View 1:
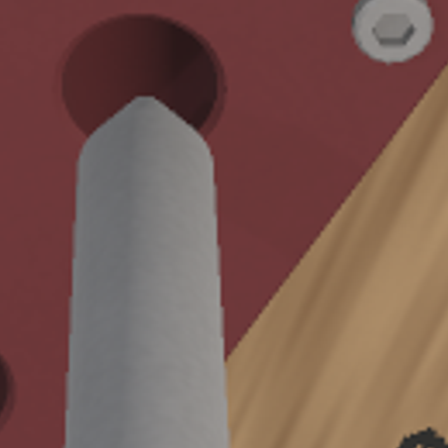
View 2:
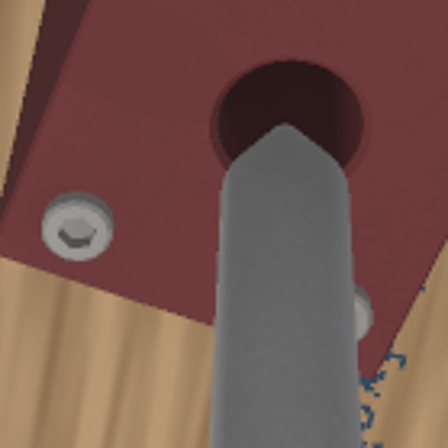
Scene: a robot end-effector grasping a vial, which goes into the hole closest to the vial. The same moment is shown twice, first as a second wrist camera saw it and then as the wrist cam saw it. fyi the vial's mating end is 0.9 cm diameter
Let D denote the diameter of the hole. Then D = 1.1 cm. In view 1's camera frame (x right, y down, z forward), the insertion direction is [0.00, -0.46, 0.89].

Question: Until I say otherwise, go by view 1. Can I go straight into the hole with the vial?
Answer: Yes. It's lined up and straight, so guide it straight in.
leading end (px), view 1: x=145, y=109
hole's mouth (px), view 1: x=139, y=90
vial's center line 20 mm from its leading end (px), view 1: x=146, y=272
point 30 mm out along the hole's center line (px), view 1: x=139, y=344
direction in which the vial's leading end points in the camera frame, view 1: [0.00, -0.46, 0.89]
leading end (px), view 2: x=284, y=137
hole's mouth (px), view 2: x=290, y=128
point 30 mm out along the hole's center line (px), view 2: x=292, y=366
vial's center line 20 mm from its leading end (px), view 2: x=285, y=289
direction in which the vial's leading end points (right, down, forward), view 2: [0.00, -0.46, 0.89]
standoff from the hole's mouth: 2.0 mm
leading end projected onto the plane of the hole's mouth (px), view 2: x=284, y=124
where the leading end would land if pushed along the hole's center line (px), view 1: x=145, y=95
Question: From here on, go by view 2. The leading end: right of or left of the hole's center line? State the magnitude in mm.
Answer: left, 0.4 mm
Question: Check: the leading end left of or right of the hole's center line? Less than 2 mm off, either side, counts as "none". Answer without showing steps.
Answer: none
